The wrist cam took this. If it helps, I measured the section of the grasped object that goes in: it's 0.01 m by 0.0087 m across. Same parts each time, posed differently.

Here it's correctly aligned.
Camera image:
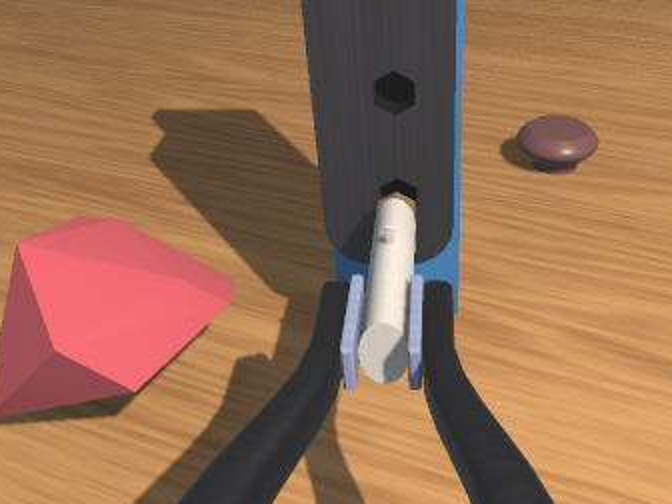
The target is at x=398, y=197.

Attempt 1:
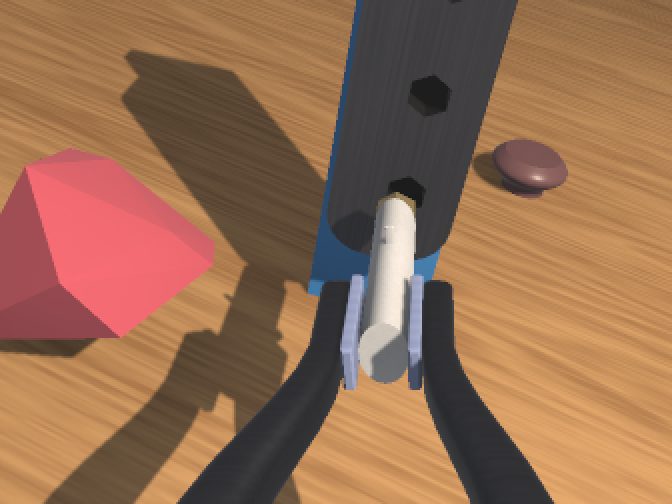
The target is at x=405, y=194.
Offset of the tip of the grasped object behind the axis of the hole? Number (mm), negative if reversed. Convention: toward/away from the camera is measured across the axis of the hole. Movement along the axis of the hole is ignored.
-1.9
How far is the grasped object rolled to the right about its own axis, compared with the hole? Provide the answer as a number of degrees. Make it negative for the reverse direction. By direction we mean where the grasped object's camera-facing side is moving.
-13
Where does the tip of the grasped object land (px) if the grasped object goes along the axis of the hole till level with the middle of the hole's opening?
x=398, y=187
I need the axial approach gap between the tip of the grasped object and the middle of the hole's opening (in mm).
10.2 mm

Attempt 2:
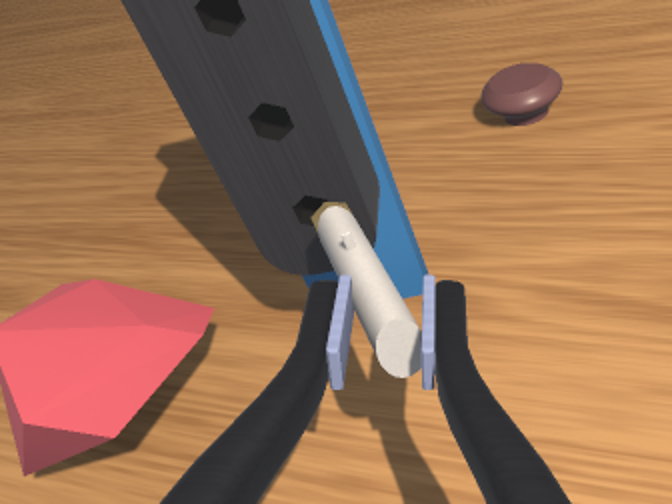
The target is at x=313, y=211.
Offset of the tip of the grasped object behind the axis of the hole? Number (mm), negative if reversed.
-9.5
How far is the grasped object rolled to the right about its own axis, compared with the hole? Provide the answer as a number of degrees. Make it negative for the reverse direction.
2
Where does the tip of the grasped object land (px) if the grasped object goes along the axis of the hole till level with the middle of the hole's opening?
x=336, y=185
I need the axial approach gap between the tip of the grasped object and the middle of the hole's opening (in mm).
13.5 mm

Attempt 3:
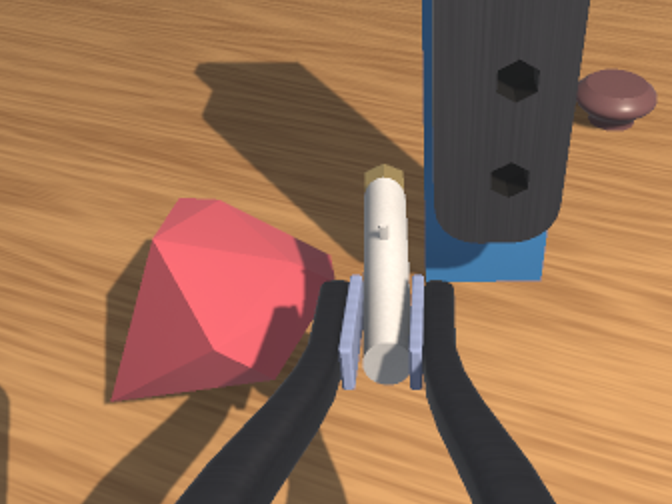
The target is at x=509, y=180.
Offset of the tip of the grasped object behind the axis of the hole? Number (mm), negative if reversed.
-9.2
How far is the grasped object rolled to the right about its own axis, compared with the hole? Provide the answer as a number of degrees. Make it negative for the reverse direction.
0
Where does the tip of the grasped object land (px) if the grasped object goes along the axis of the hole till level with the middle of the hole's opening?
x=385, y=157
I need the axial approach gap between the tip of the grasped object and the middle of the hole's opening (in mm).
8.6 mm

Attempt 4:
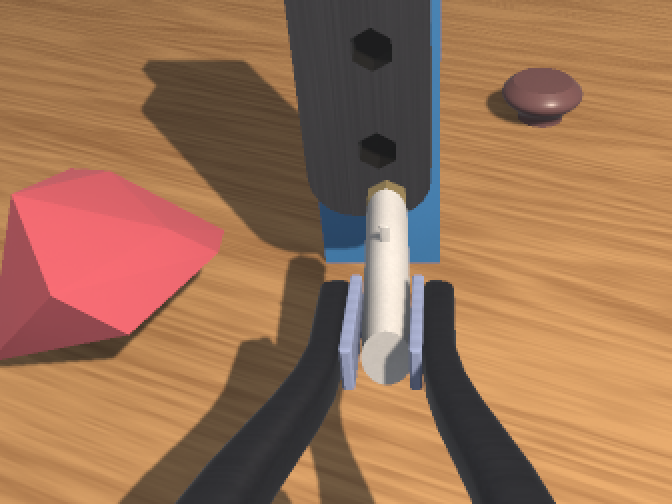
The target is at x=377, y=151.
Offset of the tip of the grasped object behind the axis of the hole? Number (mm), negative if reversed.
0.9
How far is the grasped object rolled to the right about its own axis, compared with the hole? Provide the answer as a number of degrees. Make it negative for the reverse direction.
0
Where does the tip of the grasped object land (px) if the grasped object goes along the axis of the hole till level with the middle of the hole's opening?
x=391, y=155
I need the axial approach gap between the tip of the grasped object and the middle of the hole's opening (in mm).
17.8 mm

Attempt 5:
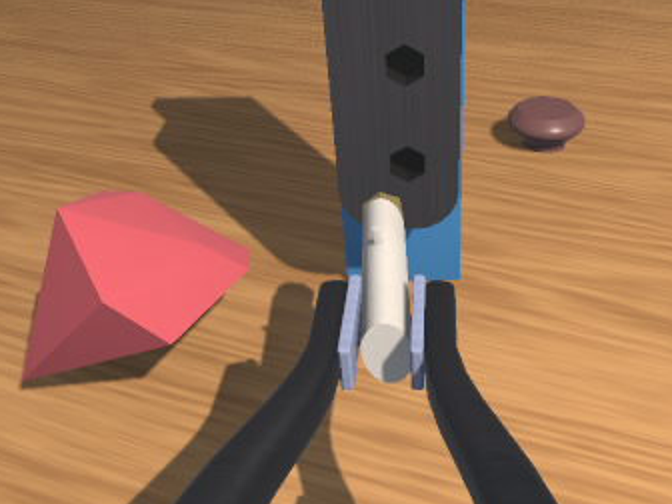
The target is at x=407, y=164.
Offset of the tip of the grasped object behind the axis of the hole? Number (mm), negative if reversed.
0.4
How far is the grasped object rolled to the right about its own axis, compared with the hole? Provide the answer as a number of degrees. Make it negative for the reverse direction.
-8
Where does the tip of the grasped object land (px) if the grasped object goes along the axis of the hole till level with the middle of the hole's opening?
x=385, y=165
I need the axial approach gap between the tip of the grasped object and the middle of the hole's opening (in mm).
21.4 mm

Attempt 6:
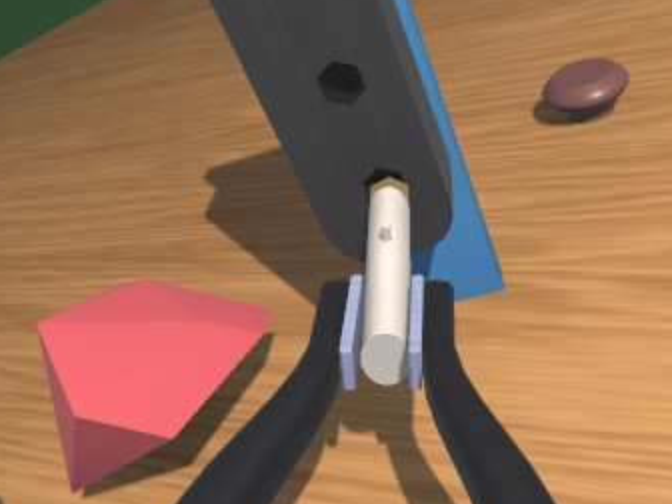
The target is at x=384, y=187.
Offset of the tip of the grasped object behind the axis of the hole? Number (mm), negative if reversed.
0.5
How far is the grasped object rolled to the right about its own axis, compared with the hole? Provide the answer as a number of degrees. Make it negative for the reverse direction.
18
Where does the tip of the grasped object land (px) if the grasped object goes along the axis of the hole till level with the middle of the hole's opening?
x=390, y=189
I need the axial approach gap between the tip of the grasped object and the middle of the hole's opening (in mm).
1.6 mm

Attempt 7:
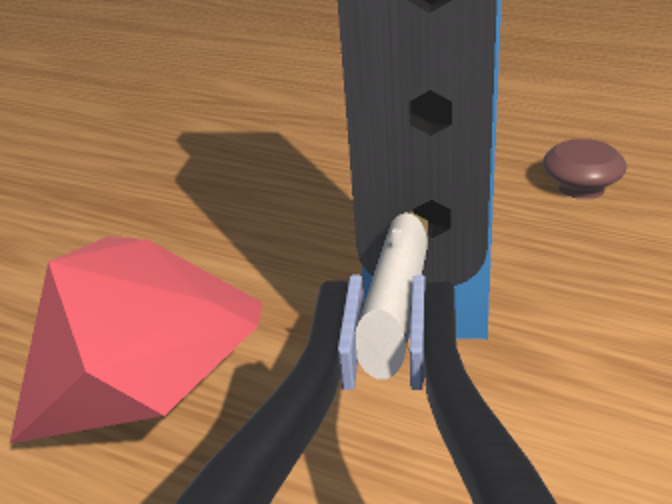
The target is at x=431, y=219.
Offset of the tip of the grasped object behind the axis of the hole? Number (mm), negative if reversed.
2.9
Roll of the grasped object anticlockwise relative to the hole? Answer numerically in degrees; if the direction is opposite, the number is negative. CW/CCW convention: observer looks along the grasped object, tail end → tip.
0
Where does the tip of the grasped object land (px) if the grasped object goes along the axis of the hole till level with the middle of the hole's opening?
x=410, y=227
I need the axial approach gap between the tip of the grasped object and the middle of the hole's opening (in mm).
0.7 mm
